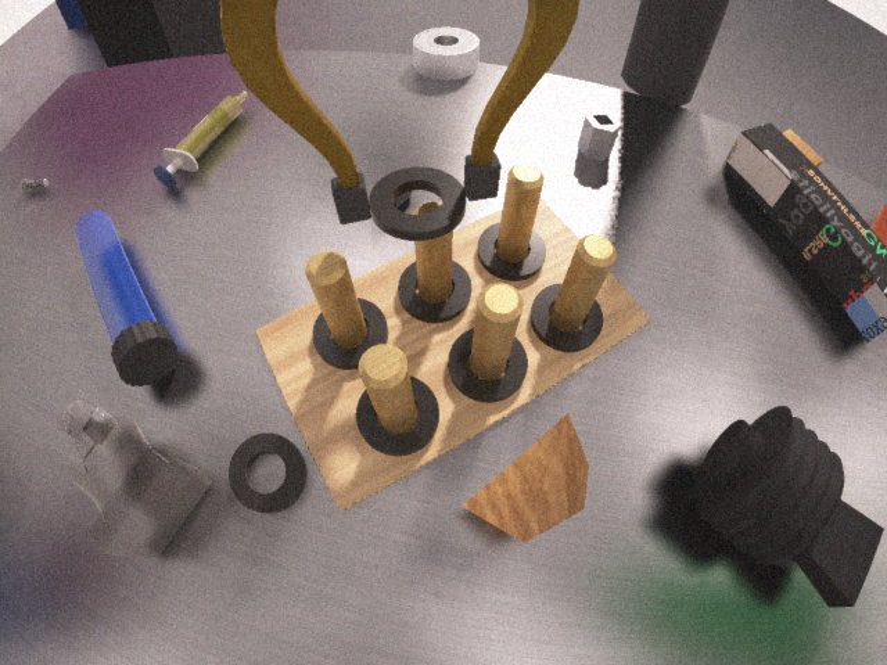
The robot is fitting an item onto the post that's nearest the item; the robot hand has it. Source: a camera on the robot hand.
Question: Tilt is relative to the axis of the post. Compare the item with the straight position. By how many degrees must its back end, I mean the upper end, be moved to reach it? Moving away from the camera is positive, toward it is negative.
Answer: -3.6°
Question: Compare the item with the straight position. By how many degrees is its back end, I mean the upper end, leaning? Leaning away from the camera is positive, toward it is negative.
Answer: +3.6°
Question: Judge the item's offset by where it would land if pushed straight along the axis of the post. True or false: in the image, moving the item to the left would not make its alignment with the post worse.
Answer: False
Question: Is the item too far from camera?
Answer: No
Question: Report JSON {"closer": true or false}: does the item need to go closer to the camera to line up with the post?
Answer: {"closer": false}
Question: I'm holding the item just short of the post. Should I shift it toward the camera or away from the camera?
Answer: I should shift it away from the camera.
